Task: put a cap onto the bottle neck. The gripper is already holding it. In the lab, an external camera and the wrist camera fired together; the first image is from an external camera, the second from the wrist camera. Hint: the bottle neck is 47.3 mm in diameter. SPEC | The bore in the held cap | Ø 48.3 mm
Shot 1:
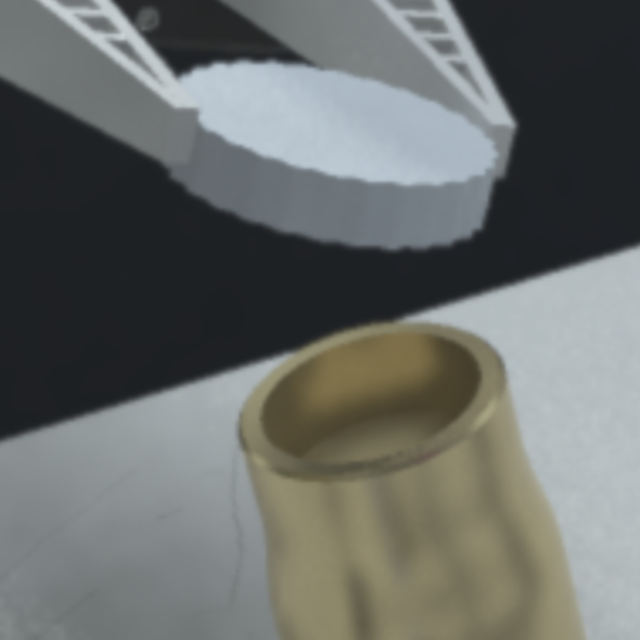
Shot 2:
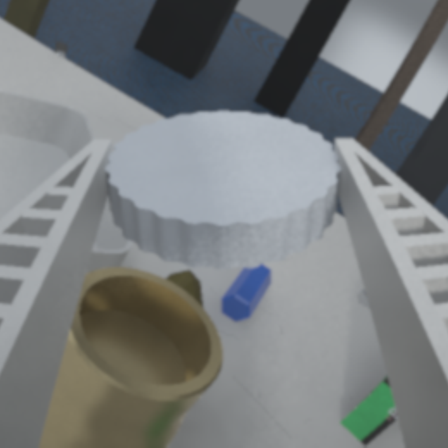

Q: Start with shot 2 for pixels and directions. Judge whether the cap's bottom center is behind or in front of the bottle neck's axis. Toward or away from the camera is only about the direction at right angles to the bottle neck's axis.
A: Behind
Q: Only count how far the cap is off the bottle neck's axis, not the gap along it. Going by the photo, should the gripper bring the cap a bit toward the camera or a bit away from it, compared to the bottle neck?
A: A bit toward the camera, 4.5 mm.
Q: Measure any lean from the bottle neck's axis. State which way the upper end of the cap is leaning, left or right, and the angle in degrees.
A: Left, 26 degrees
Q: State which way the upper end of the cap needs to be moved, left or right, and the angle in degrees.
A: Right, 26 degrees
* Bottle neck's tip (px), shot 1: (370, 395)
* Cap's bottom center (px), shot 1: (323, 183)
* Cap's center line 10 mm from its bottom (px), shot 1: (336, 127)
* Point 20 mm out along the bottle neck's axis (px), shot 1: (345, 300)
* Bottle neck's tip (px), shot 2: (147, 327)
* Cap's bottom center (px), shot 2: (223, 198)
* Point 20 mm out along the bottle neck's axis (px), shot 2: (177, 281)
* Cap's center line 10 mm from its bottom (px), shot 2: (223, 161)
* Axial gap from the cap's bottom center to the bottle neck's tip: 45.5 mm
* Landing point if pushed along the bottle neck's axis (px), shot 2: (149, 315)
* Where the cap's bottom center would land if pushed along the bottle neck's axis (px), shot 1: (382, 407)
